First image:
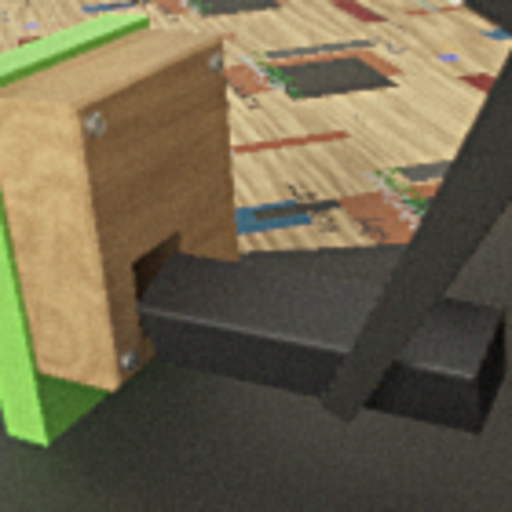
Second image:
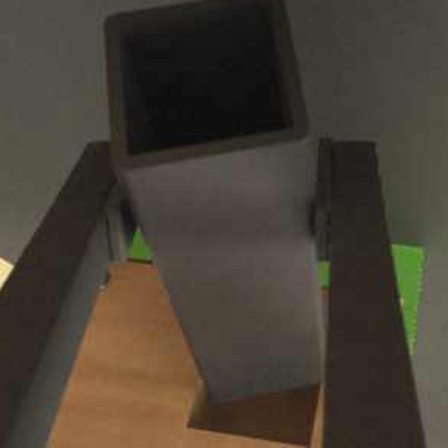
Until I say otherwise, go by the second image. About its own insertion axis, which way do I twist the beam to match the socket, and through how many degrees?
Clockwise, through 20 degrees.
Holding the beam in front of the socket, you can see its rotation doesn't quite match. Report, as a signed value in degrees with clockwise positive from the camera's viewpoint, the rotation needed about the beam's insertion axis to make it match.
+20 degrees
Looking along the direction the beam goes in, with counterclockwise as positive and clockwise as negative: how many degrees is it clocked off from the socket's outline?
20°
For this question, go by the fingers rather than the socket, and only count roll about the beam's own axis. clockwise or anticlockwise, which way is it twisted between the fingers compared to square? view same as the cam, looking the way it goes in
anticlockwise
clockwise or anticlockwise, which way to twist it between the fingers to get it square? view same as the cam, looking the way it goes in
clockwise
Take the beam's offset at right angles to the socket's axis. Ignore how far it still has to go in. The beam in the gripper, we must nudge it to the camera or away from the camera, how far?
To the camera, 6.5 mm.
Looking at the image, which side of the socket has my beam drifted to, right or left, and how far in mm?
Right, 1.6 mm
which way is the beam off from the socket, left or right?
right
